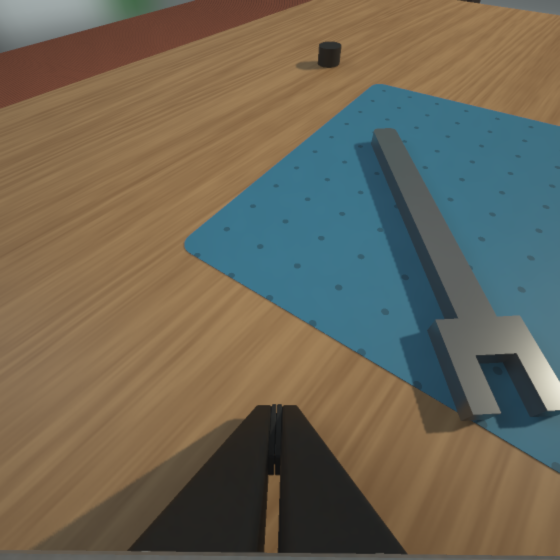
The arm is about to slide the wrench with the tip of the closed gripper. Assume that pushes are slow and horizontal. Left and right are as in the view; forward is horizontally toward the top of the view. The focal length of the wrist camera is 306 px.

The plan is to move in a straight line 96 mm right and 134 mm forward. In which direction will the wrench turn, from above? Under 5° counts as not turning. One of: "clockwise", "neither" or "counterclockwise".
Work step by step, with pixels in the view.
The push goes from (277, 411) to (430, 186).
In the view, it goes mostly up.
The center of mass is at (431, 238).
The push's line passes left of the center of mass.
Pushing up, left of the center of mass, turns it clockwise.
Answer: clockwise
